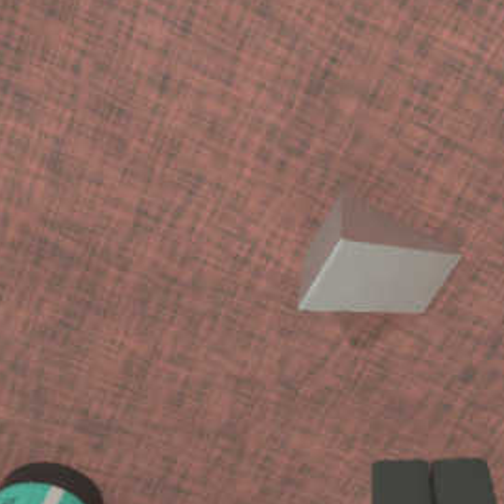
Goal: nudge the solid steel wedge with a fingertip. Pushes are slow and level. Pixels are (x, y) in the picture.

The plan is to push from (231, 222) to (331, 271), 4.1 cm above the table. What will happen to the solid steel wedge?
It slides along with almost no turn.
